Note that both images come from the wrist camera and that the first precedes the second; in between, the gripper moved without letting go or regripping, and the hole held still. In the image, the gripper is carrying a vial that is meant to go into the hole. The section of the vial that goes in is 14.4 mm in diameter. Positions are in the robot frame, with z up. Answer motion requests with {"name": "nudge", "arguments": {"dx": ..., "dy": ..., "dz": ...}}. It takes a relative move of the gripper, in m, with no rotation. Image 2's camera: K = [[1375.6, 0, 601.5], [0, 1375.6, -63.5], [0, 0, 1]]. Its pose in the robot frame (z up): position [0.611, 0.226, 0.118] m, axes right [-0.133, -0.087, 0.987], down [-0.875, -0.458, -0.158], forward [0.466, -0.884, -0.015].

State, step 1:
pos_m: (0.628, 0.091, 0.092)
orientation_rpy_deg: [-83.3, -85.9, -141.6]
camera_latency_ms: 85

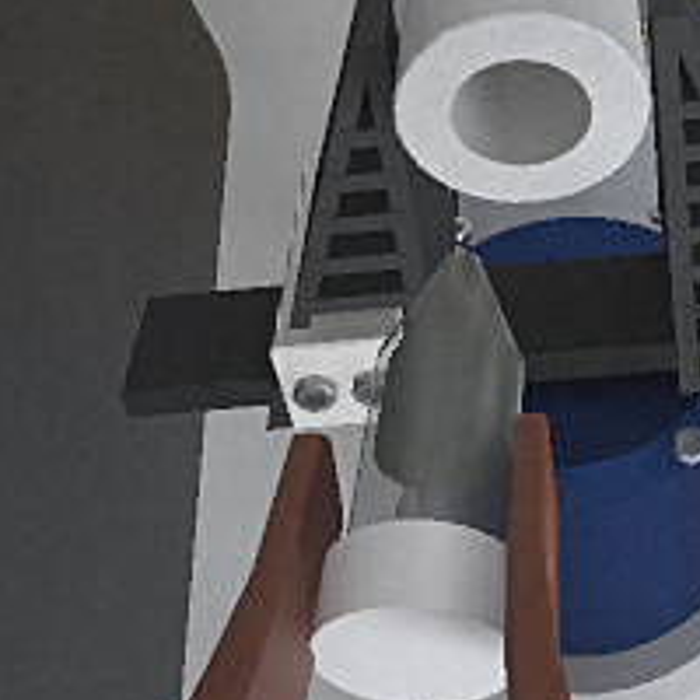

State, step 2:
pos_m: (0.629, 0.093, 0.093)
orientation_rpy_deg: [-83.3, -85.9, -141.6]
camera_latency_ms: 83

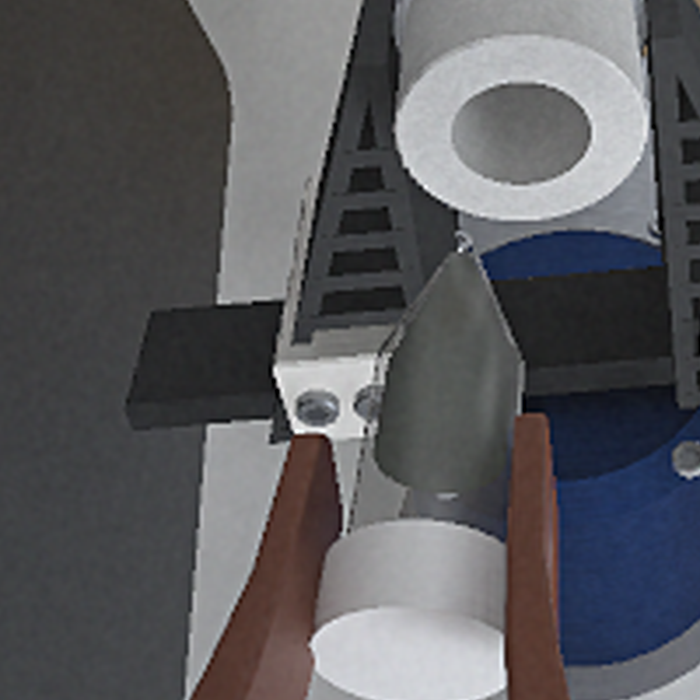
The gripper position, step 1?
(0.628, 0.091, 0.092)
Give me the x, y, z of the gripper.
(0.629, 0.093, 0.093)
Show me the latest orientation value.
[-83.3, -85.9, -141.6]
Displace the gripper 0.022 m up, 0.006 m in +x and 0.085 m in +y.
{"name": "nudge", "arguments": {"dx": 0.006, "dy": 0.085, "dz": 0.022}}
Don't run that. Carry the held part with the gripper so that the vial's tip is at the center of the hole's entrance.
{"name": "nudge", "arguments": {"dx": 0.016, "dy": -0.008, "dz": 0.007}}
